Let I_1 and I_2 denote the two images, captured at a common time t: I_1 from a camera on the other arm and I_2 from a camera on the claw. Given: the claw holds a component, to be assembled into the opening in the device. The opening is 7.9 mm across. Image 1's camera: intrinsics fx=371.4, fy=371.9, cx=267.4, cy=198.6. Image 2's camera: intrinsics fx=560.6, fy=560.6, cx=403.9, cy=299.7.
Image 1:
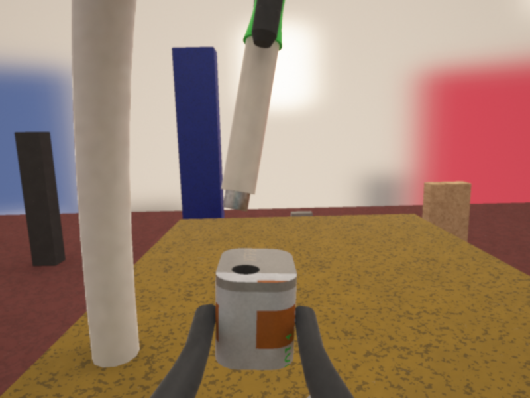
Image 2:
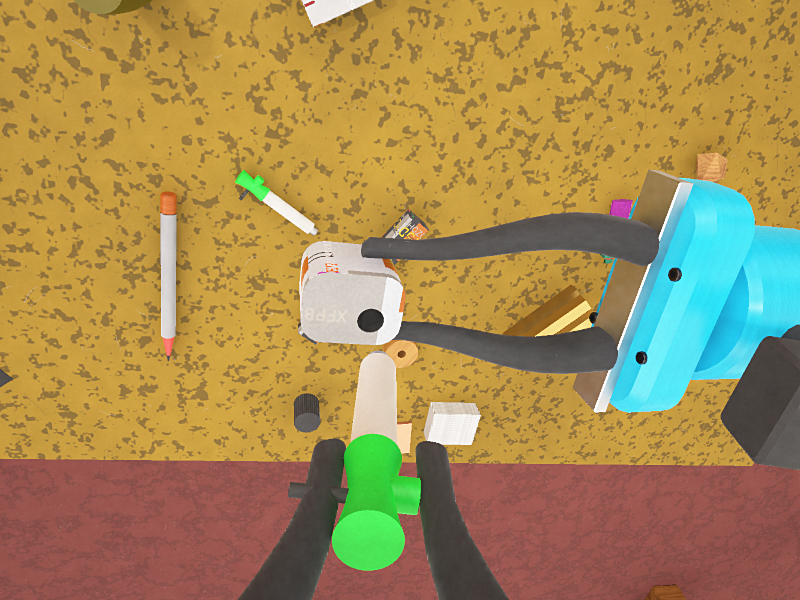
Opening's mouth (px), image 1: (245, 269)
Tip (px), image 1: (235, 209)
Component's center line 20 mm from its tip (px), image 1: (246, 139)
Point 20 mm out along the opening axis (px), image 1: (247, 201)
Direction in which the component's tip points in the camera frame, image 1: [-0.16, 0.99, -0.02]
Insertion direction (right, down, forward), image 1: [-0.03, 0.99, 0.16]
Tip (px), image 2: (378, 362)
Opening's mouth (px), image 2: (370, 320)
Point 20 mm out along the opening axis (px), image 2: (379, 355)
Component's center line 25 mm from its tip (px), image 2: (376, 404)
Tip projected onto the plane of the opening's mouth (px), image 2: (370, 330)
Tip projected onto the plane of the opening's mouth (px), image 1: (234, 269)
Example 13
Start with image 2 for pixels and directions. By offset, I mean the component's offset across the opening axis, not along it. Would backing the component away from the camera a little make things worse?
Yes
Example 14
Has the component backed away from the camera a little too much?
Yes
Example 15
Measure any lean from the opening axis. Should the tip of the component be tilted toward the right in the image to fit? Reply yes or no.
no
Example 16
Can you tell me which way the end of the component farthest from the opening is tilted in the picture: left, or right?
Left
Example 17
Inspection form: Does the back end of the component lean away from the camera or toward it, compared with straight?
The back end leans 11° toward the camera.
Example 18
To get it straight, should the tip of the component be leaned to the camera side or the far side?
Lean it 11° to the camera side.
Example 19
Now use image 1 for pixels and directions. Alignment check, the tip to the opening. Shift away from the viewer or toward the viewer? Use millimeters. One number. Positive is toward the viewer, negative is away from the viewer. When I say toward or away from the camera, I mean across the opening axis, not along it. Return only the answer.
-0.2
